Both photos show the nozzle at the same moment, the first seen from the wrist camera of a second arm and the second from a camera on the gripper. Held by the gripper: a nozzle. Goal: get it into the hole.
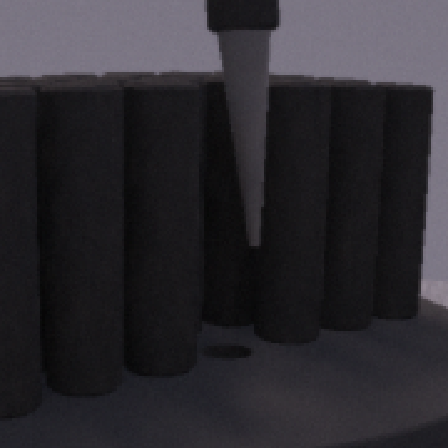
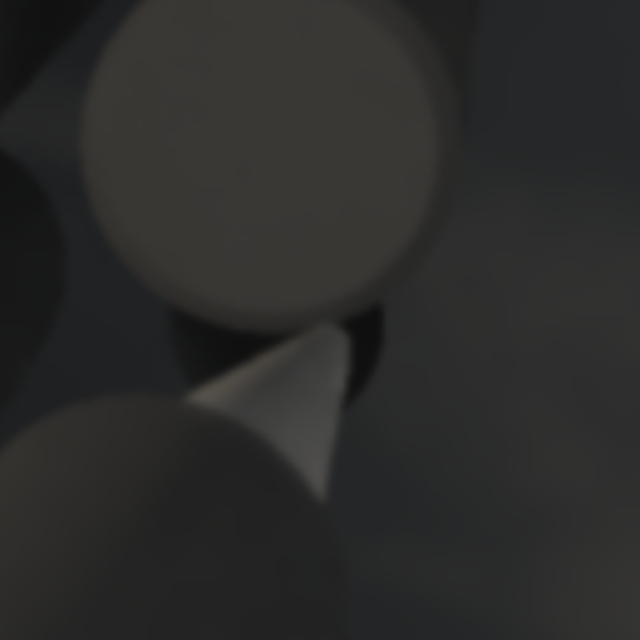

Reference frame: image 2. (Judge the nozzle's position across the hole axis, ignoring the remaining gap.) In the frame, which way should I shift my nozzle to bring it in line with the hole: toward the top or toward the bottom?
bottom
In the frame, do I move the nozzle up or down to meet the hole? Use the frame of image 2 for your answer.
down
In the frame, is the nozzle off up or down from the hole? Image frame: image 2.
up
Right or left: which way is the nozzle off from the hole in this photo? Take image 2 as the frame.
It's off to the right.
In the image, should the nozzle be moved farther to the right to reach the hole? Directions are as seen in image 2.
No
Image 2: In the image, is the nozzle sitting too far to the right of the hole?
Yes
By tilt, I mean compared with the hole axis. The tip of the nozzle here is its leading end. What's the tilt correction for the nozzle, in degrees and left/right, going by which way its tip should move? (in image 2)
5° left
